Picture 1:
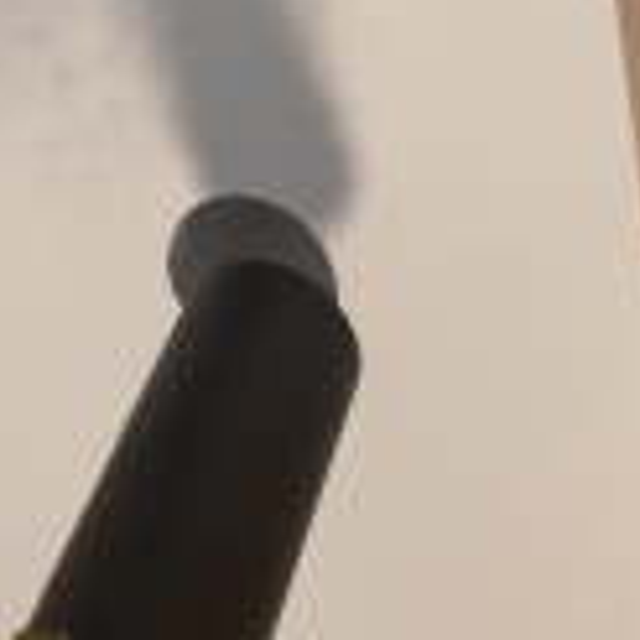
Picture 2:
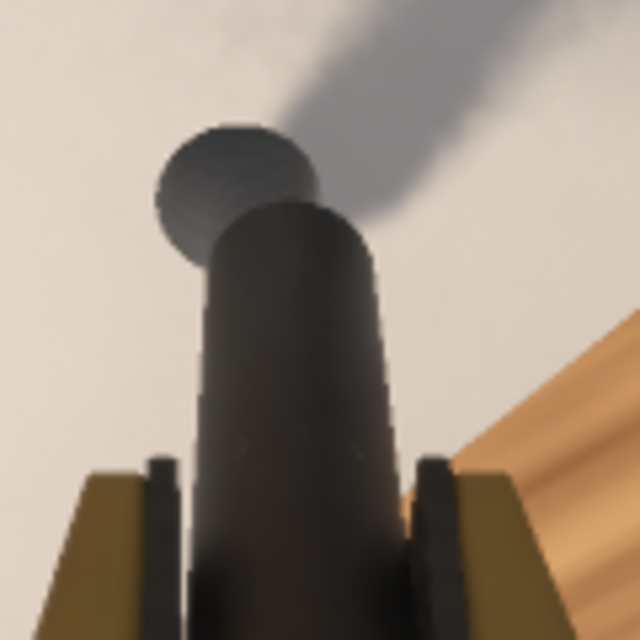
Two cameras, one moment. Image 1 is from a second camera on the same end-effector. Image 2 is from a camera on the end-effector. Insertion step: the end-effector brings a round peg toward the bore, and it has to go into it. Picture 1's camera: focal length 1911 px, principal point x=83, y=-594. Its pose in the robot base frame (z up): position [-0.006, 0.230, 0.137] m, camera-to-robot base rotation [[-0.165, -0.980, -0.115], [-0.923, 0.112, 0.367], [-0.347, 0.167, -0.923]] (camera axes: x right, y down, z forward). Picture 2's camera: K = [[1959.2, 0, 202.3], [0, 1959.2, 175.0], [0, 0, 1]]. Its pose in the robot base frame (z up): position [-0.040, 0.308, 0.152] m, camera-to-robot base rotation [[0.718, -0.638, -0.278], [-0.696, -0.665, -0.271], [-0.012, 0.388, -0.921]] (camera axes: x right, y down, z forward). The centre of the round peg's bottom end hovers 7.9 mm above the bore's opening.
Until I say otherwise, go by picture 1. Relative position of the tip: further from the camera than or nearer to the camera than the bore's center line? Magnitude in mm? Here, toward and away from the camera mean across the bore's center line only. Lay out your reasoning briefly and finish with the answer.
Picture 1: tip at x=270, y=344, bore at x=251, y=278
Picture 2: tip at x=290, y=277, bore at x=238, y=201
Let g be the gap along the axis, d the offset away from picture 1's camera, and s the offset to the right in picture 1
s ≈ 2.5 mm
In picture 1 it looks 2.6 mm out along the axis: 0.61 g + 0.8 d - 0.01 s = 2.6
In picture 2 it looks 3.2 mm across the axis (right is positive): -0.97 d + 0.24 s = 3.2
Solving: g = 7.8 mm, d = -2.7 mm
=> 2.7 mm nearer
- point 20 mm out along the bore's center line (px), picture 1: x=150, y=500
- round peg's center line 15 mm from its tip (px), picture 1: x=193, y=531
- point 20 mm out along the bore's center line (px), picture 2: x=240, y=341
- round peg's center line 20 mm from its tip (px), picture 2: x=295, y=441
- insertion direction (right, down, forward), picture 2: [0.01, -0.39, 0.92]
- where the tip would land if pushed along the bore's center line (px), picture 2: x=286, y=226
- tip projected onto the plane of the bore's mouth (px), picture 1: x=303, y=265
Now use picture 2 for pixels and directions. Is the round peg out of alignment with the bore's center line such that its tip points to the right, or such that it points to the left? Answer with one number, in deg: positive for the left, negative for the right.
-1
